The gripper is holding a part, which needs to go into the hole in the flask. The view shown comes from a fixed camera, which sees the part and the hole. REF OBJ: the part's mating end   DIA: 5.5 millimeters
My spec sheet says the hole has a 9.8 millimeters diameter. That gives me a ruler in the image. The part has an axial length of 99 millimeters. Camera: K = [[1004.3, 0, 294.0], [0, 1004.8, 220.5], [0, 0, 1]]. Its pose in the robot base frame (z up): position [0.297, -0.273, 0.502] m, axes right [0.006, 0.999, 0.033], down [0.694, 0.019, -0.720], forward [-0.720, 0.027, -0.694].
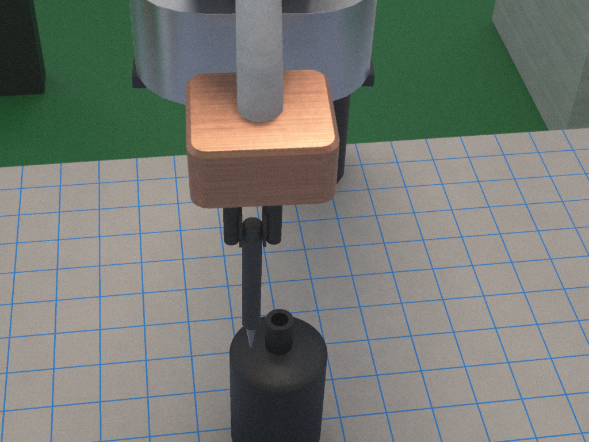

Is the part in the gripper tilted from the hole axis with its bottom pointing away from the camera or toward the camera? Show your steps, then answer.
If it were straight, the part would be seen about 39° from end-on
It's seen about 33° from end-on
Its top leans 39 - 33 = 6° toward the camera, so its bottom points away from the camera
Answer: away
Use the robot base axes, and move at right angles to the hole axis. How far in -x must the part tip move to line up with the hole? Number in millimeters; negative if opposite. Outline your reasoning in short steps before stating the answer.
Move right ≈ 15.1 mm, along [0.00, 1.00, 0.00]
Move away from the camera ≈ 35.6 mm, along [-1.00, 0.00, 0.00]
x: 15.1 × 0.0 + 35.6 × -1.0 = -35.6 mm
Answer: 35.6
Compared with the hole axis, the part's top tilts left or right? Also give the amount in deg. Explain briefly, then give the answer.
Bottom at (250, 346)
50 mm back along its center line: (251, 289)
If it were straight, that would be at (251, 280)
The difference has a component of 0.9 px right
At about 2.09 px/mm, that's 0.9 / 2.09 = 0.4 mm
Its top leans asin(0.4 / 50) = 0° that way
Answer: 0°
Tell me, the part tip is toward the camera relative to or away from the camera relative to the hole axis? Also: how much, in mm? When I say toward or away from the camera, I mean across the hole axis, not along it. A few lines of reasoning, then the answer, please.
Bottom at (250, 346), hole at (279, 319)
Gap along the axis ≈ 20.1 mm
Pushed straight in, it lands at (250, 370)
Its miss has a component of 51.4 px toward the camera
Scale that way ≈ 1.45 px/mm
Offset = 51.4 / 1.45 = 35.4 mm
Answer: toward, 35.4 mm
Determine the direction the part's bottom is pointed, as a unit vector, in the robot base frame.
[-0.11, -0.01, -0.99]
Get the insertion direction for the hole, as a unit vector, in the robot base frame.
[0.00, 0.00, -1.00]
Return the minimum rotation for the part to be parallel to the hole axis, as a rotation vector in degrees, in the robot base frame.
[0, -6, 0]
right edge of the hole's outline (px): (288, 319)
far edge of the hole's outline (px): (279, 312)
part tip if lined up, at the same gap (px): (280, 295)
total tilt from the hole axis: 6°
